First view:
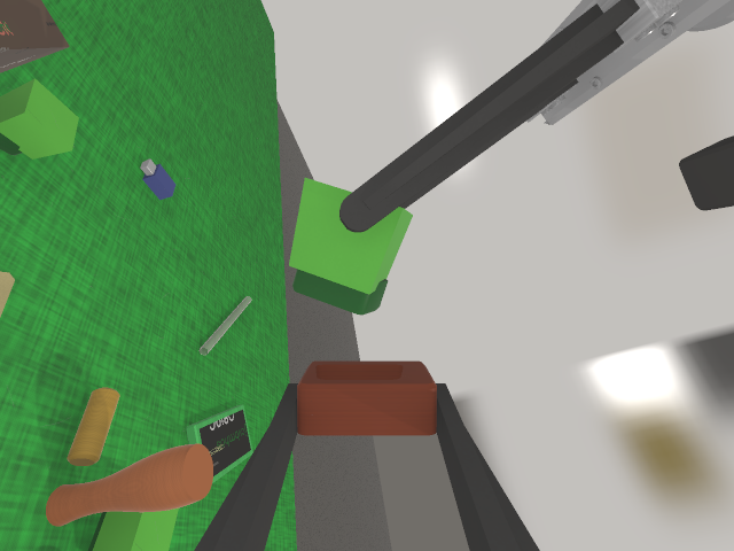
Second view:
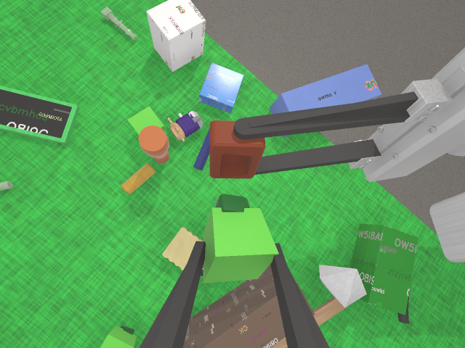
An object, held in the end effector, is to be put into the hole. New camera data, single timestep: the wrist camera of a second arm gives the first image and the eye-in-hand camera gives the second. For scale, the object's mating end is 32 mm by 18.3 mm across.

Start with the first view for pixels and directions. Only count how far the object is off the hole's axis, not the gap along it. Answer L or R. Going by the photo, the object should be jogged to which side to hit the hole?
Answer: R

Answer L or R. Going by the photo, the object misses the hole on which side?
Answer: L

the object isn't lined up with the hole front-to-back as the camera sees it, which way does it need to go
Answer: forward, toward the camera

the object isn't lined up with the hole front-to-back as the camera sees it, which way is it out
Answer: back, away from the camera

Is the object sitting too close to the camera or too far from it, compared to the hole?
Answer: Too far

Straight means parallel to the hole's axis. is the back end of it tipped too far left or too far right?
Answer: right

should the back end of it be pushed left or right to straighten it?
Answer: left

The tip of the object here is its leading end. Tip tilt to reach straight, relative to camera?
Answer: 8° toward the camera.
